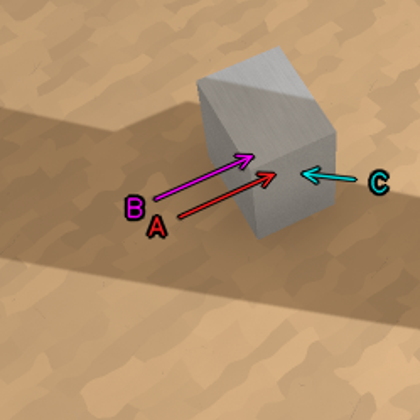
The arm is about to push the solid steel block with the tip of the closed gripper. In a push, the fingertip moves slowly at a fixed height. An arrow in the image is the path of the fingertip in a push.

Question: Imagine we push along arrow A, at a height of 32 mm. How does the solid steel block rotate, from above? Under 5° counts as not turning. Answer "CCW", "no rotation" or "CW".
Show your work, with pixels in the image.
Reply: The push goes from (179, 217) to (273, 174).
In the image, it goes mostly right.
The center of mass is at (268, 144). Projected to the push's height, it's at (268, 150).
The push's line passes below the center of mass.
Pushing right, below the center of mass, turns it counterclockwise.
Answer: CCW
